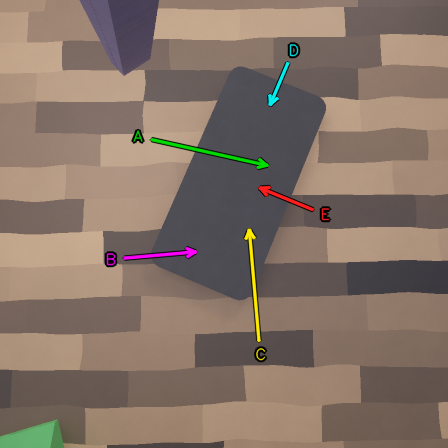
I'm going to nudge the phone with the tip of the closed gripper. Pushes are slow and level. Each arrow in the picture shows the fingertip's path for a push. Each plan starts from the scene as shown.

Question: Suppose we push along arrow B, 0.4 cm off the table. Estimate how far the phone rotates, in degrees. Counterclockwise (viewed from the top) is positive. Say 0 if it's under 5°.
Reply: 14

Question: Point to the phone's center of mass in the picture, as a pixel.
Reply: (240, 181)

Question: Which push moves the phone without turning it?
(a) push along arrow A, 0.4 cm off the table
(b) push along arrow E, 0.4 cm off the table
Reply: (b)
